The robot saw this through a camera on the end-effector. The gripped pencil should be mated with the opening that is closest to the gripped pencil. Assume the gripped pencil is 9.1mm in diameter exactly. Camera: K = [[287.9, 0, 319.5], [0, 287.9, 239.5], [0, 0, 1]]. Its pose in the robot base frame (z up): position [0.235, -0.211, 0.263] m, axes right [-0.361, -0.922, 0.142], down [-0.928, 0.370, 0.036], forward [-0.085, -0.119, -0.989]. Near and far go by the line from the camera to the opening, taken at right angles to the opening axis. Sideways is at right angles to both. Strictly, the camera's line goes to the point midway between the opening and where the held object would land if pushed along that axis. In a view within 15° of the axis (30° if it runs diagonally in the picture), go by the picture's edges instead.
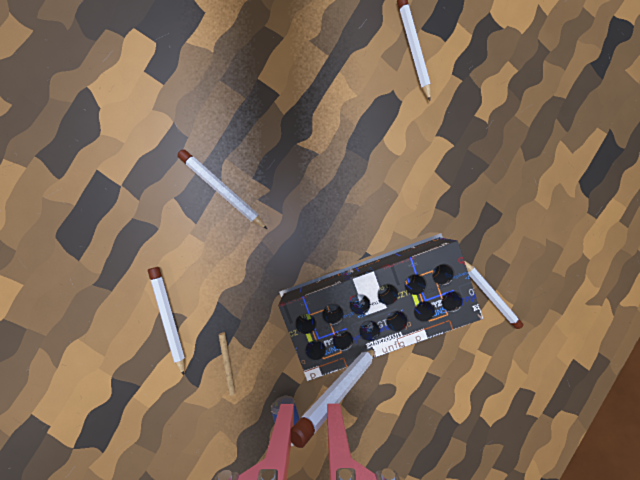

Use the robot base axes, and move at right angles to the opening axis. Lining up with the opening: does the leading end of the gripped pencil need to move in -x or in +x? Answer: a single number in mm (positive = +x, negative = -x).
3.7
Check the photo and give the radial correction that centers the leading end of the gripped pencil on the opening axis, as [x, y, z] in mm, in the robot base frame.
[3.7, -2.5, 0.4]
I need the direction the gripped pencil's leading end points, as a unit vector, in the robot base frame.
[-0.18, -0.61, -0.77]
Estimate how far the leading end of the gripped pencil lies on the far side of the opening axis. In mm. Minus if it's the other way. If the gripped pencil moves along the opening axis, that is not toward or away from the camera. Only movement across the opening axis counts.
3.6
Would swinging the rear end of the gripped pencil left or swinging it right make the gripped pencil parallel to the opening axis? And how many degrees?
right, 29 degrees
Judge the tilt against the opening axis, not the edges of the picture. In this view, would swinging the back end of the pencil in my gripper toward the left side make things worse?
Yes
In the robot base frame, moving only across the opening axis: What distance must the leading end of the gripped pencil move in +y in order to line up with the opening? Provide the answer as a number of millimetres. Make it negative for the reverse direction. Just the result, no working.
-2.5
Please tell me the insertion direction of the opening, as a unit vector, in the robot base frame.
[0.00, -0.14, -0.99]
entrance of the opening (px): (370, 331)
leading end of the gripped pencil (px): (373, 349)
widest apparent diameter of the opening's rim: 21 px
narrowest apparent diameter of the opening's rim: 20 px
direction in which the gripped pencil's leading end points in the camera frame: [0.52, -0.09, 0.85]
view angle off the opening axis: 24 degrees
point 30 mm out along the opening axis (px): (377, 348)
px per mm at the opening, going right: 1.3
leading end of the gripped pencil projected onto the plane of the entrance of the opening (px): (368, 336)
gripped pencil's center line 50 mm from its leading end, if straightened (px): (391, 391)
